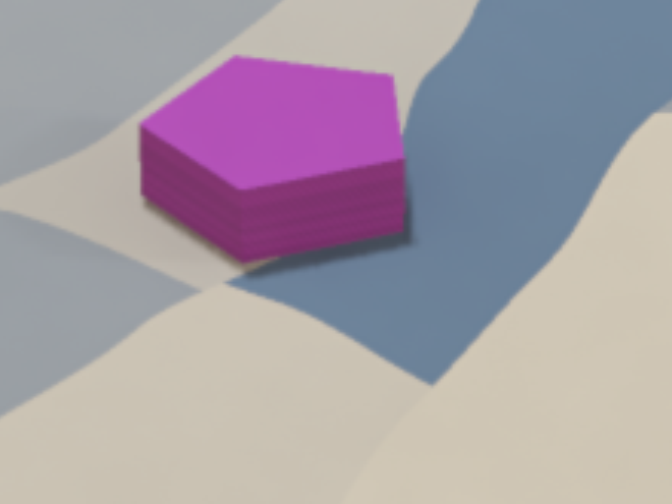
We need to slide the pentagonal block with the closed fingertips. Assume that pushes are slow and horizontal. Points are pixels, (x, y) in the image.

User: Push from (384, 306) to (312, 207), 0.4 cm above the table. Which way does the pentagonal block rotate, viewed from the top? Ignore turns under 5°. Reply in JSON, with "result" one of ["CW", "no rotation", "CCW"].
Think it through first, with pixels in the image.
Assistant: In the image, it goes mostly up.
The center of mass is at (282, 155). Projected to the push's height, it's at (282, 167).
The push's line passes through the center of mass.
Pushing up, through the center of mass, slides it with almost no turn.
Answer: {"result": "no rotation"}
